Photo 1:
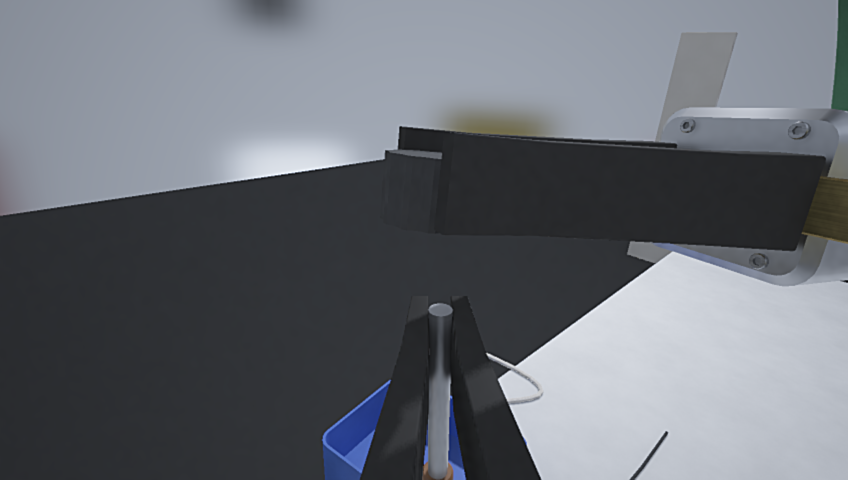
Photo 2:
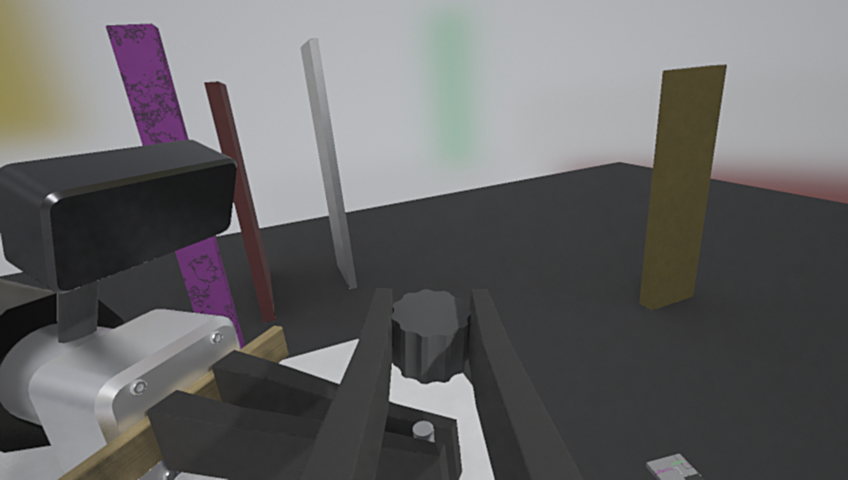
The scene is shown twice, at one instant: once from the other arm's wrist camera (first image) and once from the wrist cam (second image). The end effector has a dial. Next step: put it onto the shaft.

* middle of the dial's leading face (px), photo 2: [429, 356]
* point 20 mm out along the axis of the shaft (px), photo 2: [417, 370]
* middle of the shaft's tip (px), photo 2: [423, 428]
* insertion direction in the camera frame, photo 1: [0.00, 0.92, 0.39]
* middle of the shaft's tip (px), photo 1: [440, 309]
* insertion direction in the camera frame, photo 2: [0.08, 0.95, 0.31]
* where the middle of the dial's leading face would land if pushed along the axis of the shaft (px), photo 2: [435, 421]
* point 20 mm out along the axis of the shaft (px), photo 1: [441, 236]
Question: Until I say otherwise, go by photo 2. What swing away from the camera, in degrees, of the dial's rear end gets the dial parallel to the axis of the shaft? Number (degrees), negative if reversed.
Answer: 8
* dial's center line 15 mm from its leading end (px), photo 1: [432, 157]
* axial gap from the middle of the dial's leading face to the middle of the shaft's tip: 23 mm
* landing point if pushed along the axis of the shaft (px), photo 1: [425, 304]
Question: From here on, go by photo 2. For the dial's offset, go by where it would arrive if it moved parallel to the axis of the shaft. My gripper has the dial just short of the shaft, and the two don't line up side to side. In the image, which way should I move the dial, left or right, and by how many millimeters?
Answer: Left, 4 mm
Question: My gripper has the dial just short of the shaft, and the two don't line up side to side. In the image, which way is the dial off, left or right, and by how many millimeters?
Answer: Right, 4 mm
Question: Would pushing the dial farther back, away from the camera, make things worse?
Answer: Yes
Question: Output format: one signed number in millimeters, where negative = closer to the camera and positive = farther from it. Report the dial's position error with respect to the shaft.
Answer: 2
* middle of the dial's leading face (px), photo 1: [425, 222]
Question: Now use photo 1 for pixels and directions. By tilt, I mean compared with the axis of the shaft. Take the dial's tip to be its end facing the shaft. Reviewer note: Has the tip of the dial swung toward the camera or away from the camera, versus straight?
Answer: The tip has swung 8° toward the camera.
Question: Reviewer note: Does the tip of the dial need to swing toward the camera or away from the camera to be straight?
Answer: The tip needs to swing 8° away from the camera.
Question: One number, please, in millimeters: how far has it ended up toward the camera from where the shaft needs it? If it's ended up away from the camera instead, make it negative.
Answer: -2 mm
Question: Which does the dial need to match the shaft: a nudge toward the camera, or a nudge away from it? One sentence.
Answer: It needs a nudge toward the camera.
